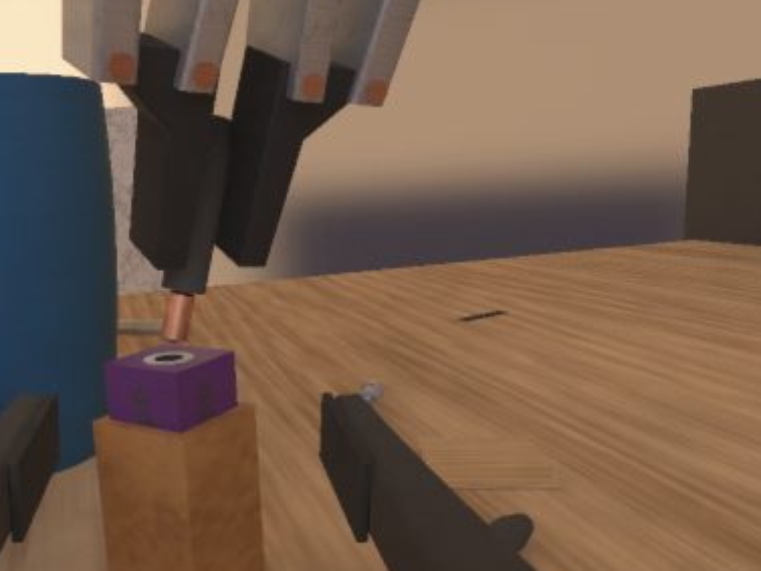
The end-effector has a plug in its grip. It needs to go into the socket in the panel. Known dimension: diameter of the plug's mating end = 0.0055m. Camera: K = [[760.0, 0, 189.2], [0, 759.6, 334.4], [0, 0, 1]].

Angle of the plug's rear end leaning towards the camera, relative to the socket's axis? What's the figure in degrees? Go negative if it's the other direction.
-5

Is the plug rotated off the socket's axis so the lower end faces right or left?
left

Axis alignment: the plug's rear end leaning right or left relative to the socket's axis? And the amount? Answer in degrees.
right, 15°

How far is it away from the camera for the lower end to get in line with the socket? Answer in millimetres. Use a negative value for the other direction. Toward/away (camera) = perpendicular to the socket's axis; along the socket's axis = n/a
-0.4

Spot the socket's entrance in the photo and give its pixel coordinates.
(168,358)

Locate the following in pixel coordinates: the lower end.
(173,342)

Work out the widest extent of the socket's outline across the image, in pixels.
29 px

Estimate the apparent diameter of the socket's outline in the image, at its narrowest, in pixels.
7 px

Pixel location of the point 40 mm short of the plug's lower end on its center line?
(209,151)

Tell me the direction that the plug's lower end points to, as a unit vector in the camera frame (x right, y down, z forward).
[-0.18, 0.98, 0.11]

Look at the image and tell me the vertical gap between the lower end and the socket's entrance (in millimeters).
3.2 mm

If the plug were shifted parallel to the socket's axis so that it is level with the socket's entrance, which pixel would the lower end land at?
(174,357)
